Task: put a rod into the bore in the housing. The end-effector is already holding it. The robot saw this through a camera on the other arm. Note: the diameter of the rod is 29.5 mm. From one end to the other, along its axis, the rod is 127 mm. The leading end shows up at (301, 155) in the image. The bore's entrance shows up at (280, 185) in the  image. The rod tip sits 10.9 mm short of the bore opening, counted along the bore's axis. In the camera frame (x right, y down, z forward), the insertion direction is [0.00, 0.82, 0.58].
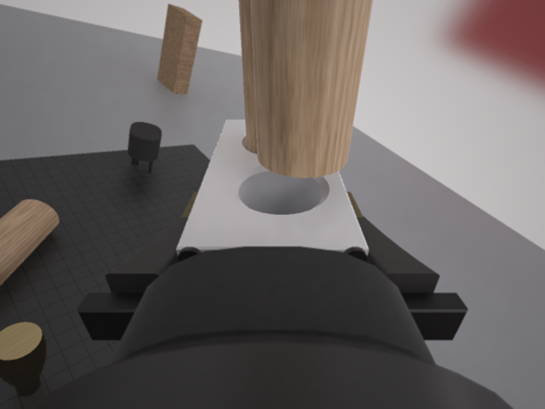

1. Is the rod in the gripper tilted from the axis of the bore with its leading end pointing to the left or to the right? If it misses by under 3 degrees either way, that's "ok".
ok

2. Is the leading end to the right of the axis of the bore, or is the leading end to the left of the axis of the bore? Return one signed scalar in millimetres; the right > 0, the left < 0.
6.8

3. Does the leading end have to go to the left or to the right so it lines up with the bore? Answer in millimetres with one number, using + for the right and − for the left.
-6.8

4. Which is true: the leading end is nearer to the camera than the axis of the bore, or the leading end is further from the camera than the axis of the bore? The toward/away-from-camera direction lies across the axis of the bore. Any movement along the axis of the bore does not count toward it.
further

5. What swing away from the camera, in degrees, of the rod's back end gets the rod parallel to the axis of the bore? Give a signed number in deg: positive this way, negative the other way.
0
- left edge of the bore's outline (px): (238, 183)
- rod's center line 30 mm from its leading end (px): (307, 53)
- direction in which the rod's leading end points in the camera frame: [0.01, 0.81, 0.58]
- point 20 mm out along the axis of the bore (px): (281, 130)
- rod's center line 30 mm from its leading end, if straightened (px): (308, 53)
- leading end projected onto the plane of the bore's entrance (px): (300, 183)
